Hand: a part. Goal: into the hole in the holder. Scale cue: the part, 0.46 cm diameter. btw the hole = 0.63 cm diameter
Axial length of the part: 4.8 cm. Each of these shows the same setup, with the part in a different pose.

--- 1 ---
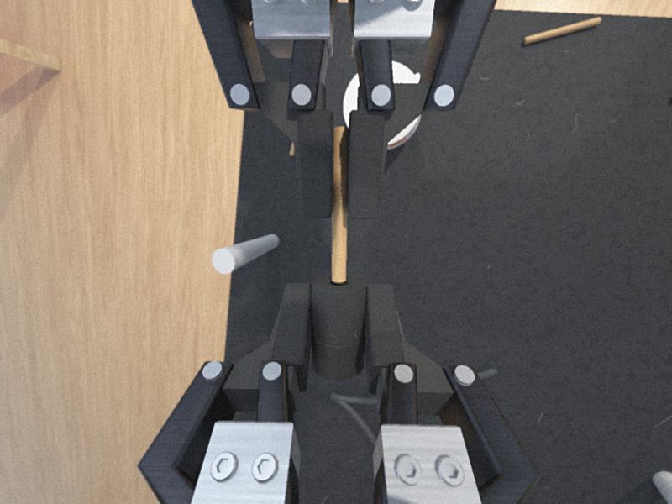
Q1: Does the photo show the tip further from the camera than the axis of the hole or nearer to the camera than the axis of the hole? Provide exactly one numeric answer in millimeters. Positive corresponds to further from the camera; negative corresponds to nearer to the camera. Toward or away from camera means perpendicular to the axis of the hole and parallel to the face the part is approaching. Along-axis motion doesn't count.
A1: 0.0
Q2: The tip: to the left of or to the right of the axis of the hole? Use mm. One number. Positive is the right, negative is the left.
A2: 0.0

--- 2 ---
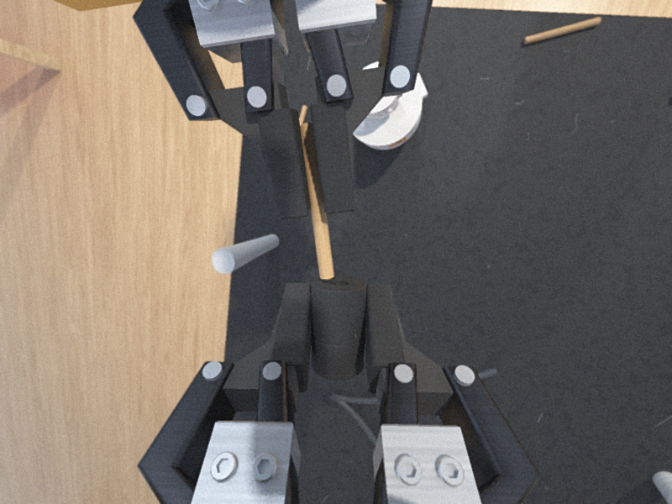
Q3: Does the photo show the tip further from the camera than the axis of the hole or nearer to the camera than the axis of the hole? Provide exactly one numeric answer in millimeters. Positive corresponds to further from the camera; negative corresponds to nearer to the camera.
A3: -0.2
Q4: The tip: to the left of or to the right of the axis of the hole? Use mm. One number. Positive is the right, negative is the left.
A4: -3.7

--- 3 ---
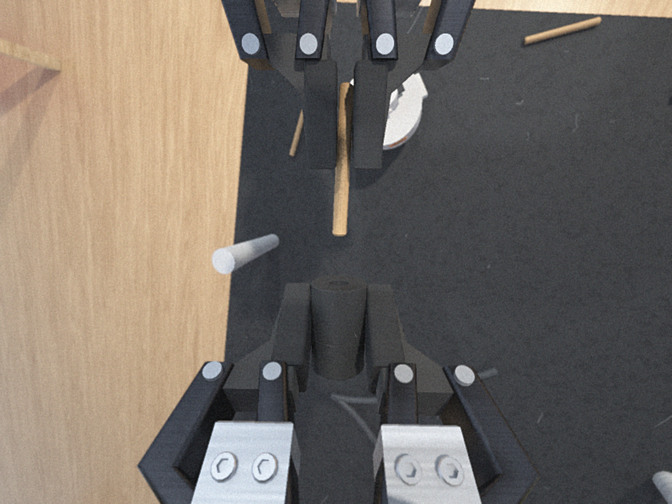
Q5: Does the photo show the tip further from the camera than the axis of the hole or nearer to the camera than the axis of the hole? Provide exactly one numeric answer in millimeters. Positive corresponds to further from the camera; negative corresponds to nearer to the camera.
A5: 7.1
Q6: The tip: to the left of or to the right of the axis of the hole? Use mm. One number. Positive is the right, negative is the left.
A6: 0.0

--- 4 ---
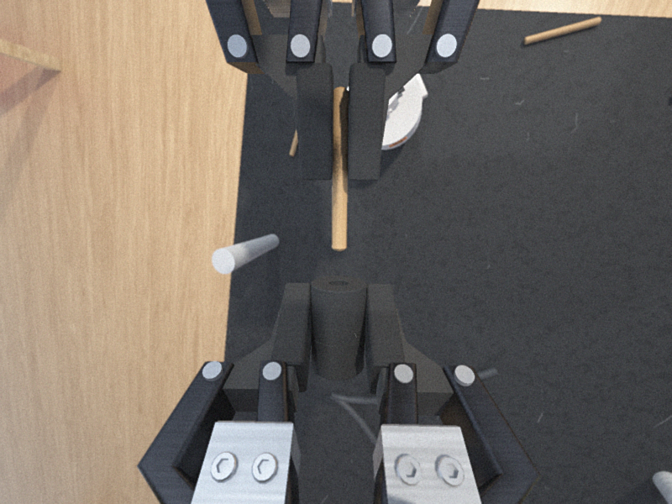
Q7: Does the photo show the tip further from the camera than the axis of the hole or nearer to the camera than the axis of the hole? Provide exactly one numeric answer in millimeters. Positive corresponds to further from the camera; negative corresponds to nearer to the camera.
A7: 0.1
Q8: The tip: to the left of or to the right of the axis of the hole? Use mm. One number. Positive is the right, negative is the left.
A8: 0.0

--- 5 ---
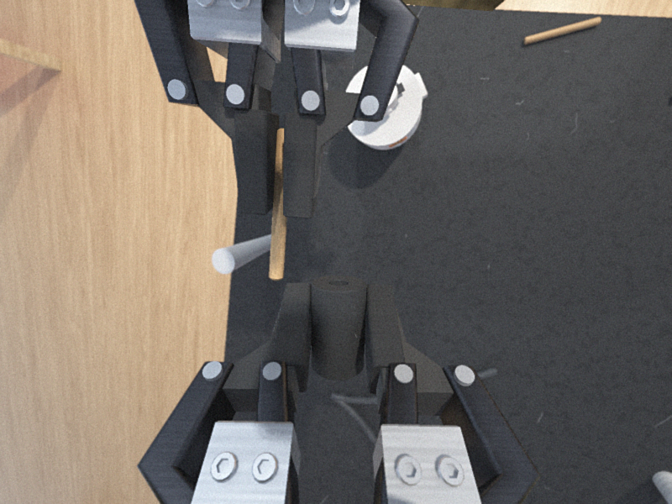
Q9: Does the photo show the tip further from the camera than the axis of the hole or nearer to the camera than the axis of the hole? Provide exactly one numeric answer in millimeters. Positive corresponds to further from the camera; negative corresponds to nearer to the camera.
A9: 4.5
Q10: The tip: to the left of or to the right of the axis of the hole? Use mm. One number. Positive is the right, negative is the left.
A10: -20.7

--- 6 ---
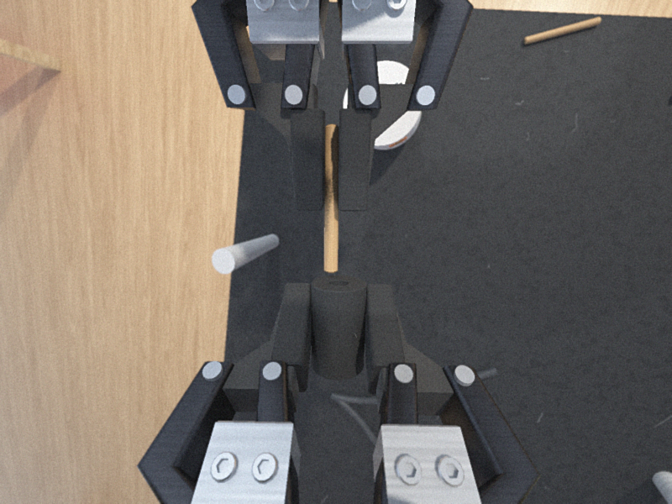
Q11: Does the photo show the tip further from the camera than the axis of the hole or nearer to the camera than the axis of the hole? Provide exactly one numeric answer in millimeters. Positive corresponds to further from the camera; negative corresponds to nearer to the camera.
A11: 5.9
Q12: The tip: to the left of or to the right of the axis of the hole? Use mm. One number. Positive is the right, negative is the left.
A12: -2.7

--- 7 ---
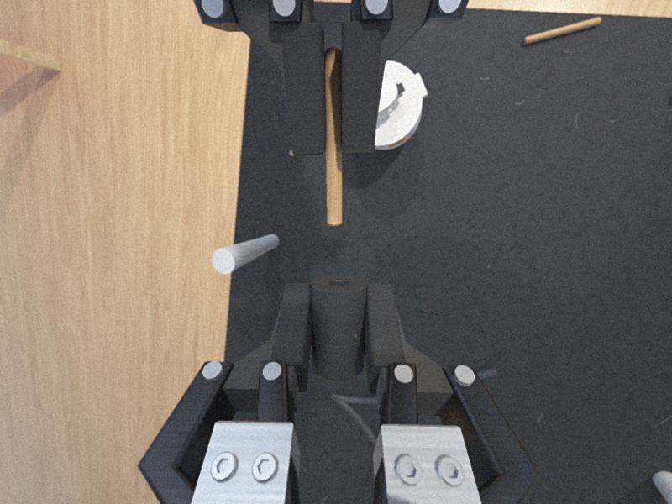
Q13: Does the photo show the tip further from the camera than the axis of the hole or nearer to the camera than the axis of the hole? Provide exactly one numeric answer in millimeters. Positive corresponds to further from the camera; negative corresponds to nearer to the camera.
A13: 0.1
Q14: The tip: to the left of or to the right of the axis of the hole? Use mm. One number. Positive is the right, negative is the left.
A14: -1.6
